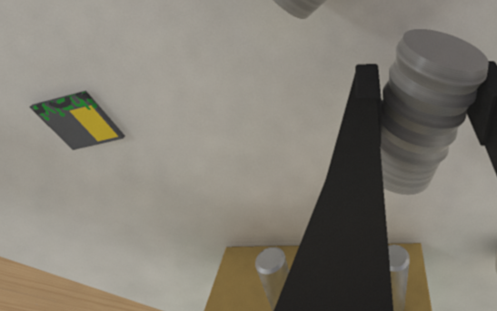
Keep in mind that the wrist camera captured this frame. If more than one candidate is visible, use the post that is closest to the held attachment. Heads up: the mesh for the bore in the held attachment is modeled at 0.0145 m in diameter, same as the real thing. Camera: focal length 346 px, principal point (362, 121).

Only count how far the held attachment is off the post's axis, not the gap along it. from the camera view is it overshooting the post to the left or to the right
to the left

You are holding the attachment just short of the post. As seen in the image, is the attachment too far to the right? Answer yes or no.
No

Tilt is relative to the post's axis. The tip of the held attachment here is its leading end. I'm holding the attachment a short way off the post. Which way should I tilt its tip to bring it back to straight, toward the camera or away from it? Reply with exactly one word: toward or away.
away

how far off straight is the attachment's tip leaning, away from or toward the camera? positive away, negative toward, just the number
-2°

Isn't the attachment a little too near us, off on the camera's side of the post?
No

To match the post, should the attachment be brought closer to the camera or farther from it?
Closer

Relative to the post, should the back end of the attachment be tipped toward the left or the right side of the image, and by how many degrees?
Toward the left side, 14 degrees
